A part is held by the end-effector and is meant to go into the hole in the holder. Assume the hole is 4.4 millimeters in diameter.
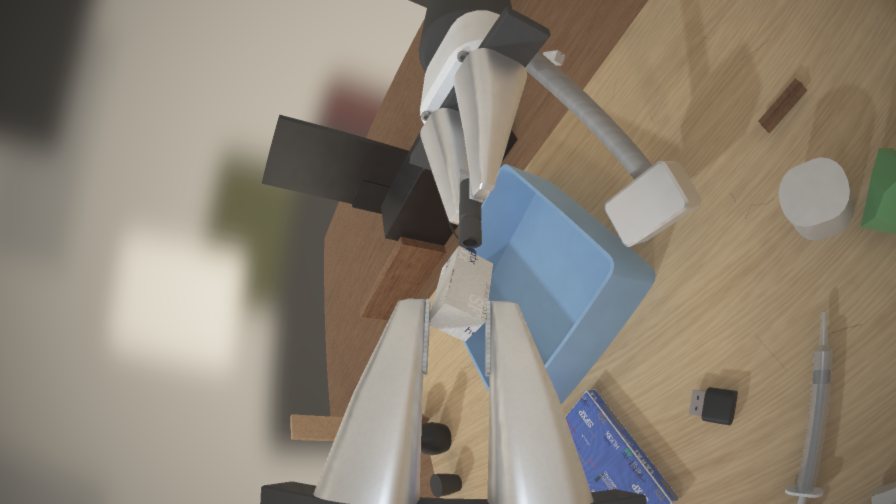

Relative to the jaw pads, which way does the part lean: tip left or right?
right

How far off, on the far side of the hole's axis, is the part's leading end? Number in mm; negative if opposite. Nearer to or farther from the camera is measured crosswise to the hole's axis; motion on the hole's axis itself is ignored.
2.1

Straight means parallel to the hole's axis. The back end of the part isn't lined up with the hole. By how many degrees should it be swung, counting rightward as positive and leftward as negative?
+7°

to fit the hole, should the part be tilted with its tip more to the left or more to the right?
left

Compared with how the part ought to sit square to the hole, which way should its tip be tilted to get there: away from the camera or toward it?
Toward it

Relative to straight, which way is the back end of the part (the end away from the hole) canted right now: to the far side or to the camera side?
Camera side

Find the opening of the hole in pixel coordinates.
[470, 242]

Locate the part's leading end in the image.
[469, 252]

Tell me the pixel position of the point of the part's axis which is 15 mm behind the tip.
[462, 287]

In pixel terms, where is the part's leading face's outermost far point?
[469, 257]

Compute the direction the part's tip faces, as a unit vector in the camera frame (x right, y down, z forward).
[0.15, -0.62, 0.77]

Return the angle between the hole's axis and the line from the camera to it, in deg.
59

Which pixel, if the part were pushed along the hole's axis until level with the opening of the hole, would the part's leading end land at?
[470, 246]

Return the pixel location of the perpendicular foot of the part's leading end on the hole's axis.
[470, 249]
